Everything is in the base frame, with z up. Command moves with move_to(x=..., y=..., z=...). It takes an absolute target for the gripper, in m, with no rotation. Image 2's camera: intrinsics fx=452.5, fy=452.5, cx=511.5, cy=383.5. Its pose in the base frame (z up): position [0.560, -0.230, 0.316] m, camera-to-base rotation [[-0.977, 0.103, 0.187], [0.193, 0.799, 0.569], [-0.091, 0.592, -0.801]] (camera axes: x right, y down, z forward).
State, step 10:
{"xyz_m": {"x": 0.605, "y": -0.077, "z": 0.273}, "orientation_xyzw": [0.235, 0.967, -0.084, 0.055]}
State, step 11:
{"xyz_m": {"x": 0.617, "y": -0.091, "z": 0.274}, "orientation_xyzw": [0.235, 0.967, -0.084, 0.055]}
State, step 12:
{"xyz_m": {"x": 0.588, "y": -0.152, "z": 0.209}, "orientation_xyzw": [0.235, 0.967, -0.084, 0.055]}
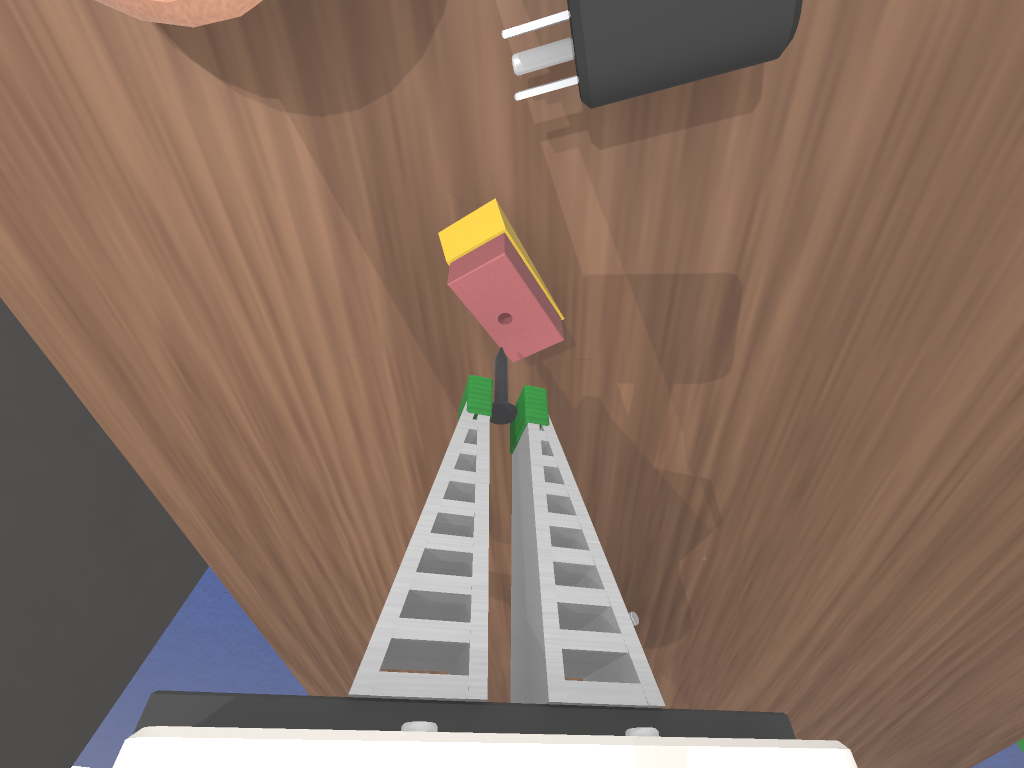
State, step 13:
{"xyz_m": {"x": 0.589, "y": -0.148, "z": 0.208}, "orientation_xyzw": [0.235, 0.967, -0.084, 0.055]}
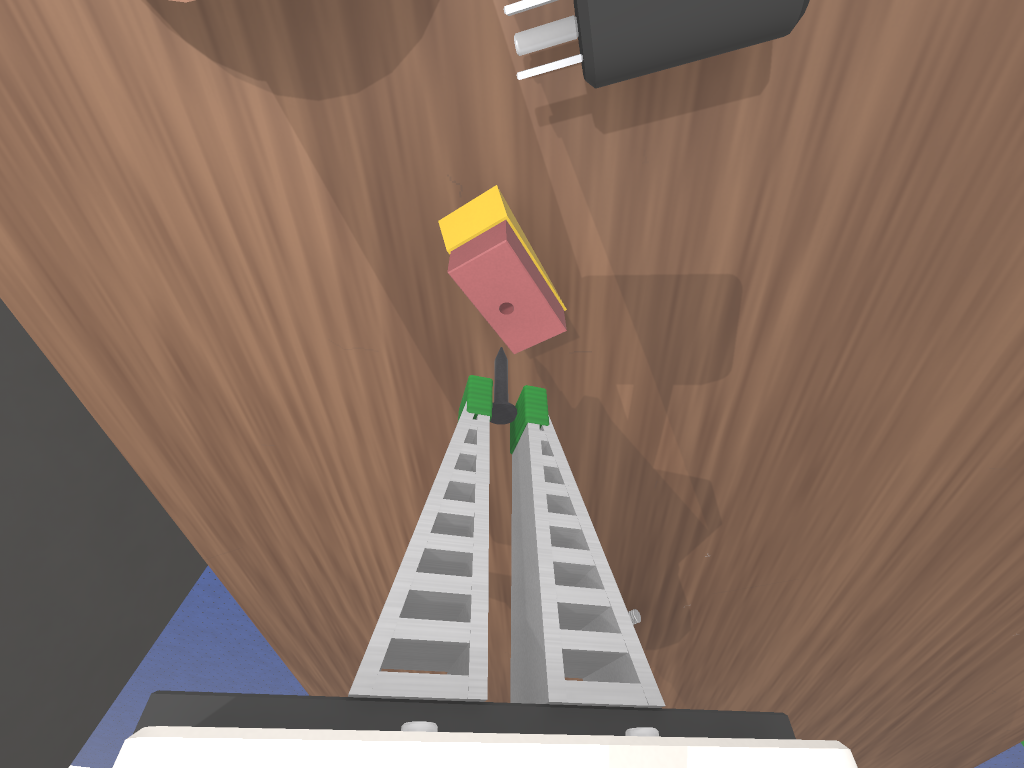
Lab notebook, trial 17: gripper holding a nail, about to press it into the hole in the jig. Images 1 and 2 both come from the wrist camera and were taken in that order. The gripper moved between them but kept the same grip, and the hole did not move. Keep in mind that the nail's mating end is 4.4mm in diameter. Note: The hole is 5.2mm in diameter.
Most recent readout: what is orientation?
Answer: [0.235, 0.967, -0.084, 0.055]
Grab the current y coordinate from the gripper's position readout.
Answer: -0.148
